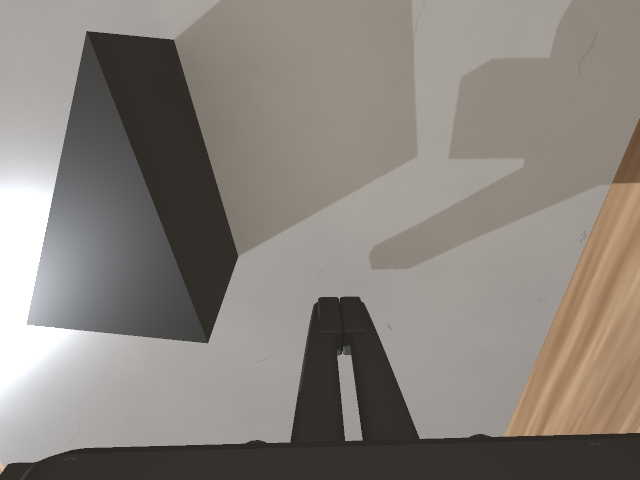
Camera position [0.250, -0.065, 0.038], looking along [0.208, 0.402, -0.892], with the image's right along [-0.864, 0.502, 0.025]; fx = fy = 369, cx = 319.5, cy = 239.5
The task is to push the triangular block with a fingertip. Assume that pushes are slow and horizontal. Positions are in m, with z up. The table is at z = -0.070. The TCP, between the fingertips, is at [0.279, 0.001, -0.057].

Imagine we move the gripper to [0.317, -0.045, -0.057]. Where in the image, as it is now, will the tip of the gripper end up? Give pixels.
[148, 253]

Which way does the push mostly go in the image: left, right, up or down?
left

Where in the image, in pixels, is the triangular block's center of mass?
[149, 217]

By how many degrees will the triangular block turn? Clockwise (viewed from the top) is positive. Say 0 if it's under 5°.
43

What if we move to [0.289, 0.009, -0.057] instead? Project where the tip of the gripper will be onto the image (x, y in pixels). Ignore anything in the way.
[323, 335]
